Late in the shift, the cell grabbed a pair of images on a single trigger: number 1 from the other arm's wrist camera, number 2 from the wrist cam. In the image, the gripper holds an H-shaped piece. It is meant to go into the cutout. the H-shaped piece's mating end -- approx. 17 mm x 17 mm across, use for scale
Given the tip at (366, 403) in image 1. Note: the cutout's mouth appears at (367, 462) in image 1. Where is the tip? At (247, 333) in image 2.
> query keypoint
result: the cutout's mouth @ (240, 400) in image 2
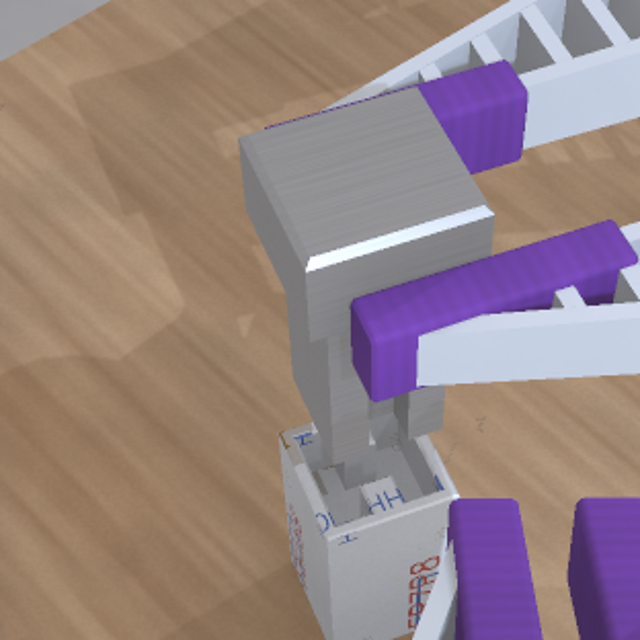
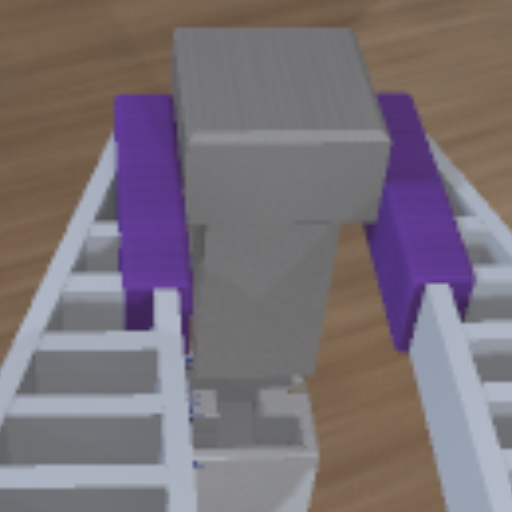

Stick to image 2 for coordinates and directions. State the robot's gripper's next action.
It's lined up and straight, so push it straight in.
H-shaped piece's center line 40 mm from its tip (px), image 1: (364, 202)
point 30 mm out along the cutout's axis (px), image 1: (366, 337)
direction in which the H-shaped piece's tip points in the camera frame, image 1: [0.02, 0.50, 0.87]
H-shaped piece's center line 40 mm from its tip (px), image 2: (273, 111)
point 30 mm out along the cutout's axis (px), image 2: (257, 260)
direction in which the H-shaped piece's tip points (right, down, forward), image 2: [0.00, 0.77, 0.64]
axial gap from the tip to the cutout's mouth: 15.3 mm
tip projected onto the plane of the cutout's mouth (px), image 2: (239, 400)
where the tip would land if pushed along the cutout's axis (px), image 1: (367, 463)
